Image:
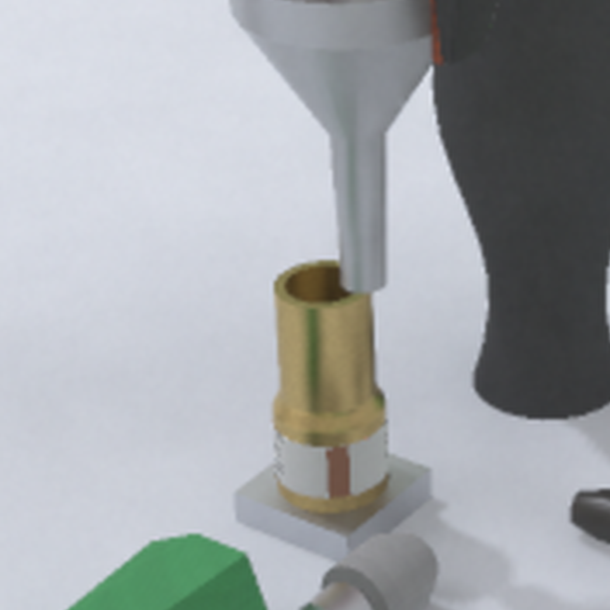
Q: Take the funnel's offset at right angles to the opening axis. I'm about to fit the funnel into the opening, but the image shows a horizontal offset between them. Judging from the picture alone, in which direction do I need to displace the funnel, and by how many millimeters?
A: Left, 9.4 mm.
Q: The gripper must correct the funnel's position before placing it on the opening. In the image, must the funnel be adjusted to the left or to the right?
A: To the left
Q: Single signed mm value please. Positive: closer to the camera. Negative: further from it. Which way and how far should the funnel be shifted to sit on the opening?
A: -8.5
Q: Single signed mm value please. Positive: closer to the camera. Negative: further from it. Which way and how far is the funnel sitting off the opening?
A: 8.5
